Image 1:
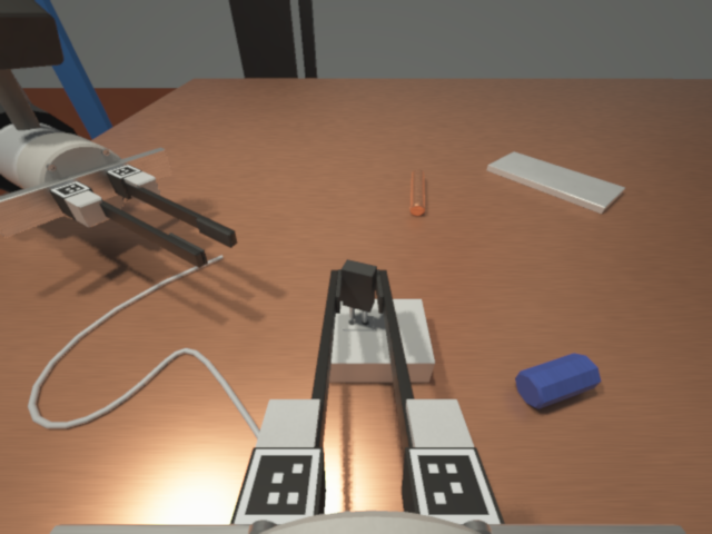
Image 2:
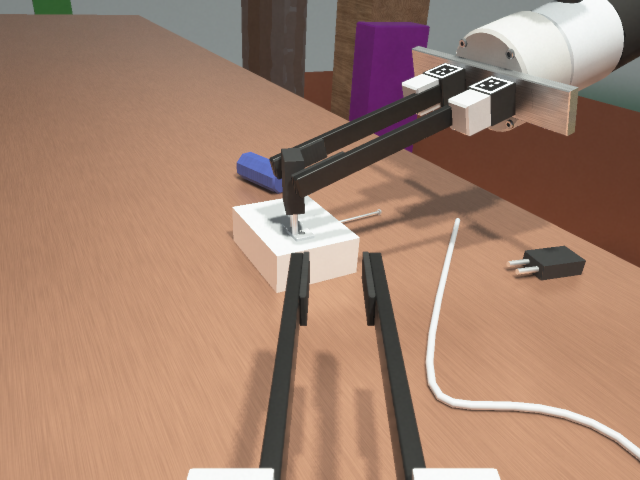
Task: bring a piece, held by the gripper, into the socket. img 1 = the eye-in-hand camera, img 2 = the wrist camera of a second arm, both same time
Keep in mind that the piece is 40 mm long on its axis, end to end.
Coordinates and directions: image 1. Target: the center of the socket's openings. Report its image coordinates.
[358, 322]
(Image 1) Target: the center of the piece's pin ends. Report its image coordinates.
[358, 318]
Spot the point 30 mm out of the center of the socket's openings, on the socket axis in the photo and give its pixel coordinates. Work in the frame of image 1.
[359, 287]
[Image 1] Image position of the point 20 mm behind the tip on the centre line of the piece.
[358, 294]
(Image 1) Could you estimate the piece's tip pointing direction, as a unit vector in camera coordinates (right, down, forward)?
[0.00, 0.78, 0.63]
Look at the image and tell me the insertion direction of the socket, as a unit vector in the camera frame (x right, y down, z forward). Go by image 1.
[0.00, 0.74, 0.67]
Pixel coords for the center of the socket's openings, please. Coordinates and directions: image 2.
[297, 228]
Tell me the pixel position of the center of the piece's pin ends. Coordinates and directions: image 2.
[294, 229]
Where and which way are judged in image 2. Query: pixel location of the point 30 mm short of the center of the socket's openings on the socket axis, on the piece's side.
[299, 173]
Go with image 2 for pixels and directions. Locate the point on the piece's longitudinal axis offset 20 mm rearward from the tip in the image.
[293, 193]
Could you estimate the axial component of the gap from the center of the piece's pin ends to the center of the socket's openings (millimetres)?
0.3
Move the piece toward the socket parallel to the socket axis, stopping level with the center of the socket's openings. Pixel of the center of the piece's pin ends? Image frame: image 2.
[294, 230]
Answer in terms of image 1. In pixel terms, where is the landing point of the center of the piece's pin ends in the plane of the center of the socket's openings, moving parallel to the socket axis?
[358, 319]
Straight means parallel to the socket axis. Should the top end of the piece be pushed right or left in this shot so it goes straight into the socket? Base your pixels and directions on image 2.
Right.
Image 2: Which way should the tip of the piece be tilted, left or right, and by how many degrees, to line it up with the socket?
Left, 3 degrees
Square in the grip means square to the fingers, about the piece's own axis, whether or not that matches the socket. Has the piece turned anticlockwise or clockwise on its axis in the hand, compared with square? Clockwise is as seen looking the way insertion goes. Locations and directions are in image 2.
Clockwise
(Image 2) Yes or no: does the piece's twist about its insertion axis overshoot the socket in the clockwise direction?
Yes
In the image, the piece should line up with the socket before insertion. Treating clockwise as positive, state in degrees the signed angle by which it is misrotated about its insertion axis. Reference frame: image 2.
+20°
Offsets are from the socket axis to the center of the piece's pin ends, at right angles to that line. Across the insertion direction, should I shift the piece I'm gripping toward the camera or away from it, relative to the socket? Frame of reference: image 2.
I should shift it away from the camera.
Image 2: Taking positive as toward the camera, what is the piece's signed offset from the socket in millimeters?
+1.4 mm
